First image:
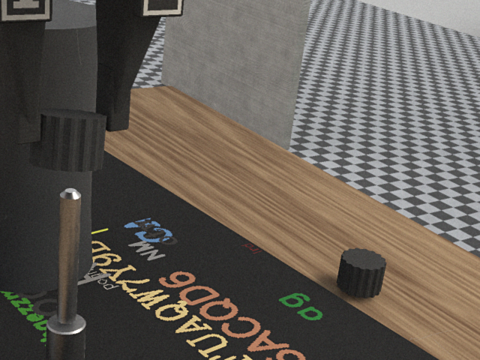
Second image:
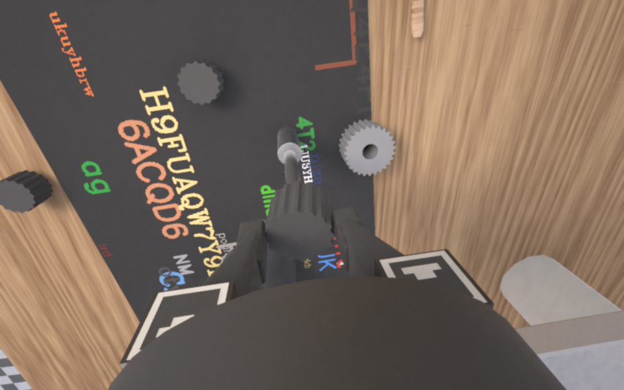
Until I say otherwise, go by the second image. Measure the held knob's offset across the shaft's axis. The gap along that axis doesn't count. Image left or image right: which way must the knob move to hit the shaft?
Image left
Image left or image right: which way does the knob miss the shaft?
Image right
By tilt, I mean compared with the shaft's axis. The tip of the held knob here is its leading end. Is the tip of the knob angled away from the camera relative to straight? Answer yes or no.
no
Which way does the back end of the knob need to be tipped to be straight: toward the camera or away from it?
The back end needs to be tipped toward the camera.
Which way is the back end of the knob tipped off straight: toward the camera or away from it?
The back end is tipped away from the camera.
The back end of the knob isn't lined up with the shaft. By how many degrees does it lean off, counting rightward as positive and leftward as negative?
-7.3°
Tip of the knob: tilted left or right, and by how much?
Right by 7.3°
